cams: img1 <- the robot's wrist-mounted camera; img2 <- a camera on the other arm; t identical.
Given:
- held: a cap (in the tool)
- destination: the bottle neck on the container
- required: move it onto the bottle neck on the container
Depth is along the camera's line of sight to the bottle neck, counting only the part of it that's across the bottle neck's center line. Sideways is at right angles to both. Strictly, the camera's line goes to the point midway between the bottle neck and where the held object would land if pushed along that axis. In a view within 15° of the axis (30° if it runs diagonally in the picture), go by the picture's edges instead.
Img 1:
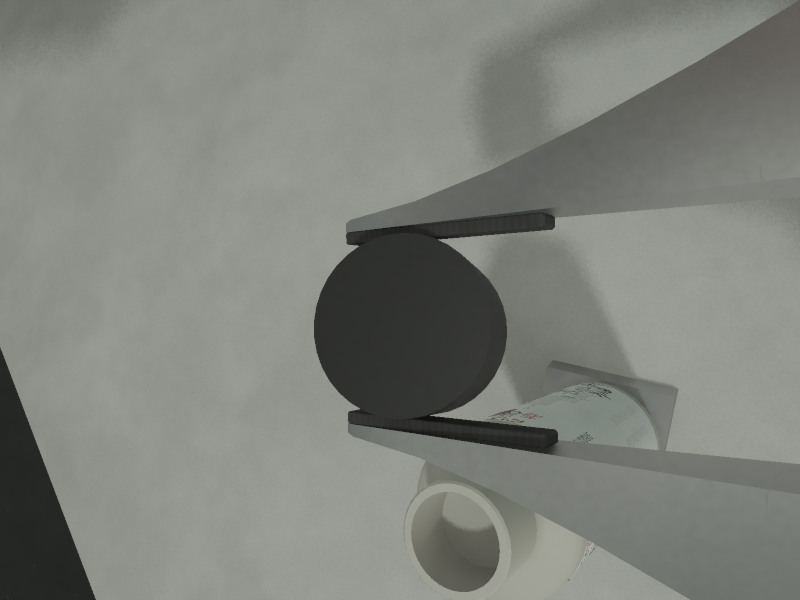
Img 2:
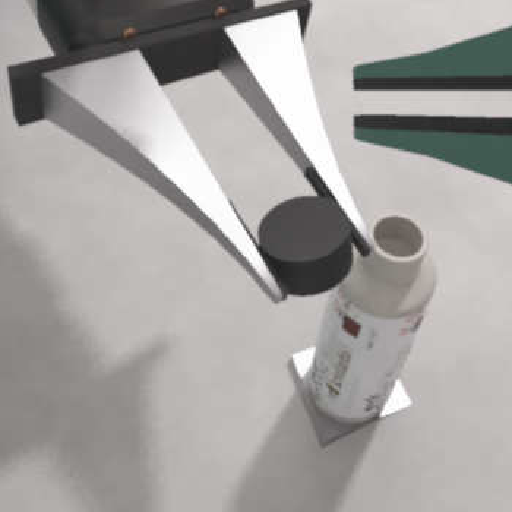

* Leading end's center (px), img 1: (425, 332)
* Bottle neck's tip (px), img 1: (453, 541)
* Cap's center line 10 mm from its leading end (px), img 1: (408, 327)
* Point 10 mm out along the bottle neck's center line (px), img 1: (428, 559)
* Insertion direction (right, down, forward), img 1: [0.52, 0.00, 0.86]
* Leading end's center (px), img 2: (309, 261)
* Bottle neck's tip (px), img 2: (398, 236)
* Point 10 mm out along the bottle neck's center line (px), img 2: (404, 218)
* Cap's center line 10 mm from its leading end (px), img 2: (305, 239)
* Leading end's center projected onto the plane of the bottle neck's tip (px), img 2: (304, 283)
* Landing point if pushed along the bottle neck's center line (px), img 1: (455, 329)
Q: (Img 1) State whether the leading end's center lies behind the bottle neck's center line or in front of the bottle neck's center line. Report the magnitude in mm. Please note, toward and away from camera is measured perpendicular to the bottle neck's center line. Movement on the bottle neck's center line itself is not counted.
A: In front, 16.7 mm
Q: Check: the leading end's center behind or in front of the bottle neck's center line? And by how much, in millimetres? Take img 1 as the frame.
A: In front, 16.7 mm
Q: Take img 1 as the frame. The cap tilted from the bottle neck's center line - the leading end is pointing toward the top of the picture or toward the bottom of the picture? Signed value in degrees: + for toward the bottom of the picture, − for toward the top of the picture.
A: 0.8
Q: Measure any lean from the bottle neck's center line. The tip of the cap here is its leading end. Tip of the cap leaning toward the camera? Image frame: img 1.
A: No
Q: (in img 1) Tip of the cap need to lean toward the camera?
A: Yes
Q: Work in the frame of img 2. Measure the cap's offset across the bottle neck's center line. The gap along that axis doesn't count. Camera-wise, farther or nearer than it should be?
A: Nearer
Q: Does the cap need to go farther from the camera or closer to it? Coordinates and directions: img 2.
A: Farther from the camera, by 29.3 mm.
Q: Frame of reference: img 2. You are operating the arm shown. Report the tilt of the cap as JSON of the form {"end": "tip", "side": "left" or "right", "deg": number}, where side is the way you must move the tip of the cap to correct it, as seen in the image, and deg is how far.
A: {"end": "tip", "side": "left", "deg": 14.4}
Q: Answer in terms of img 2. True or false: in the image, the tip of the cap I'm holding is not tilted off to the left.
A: True
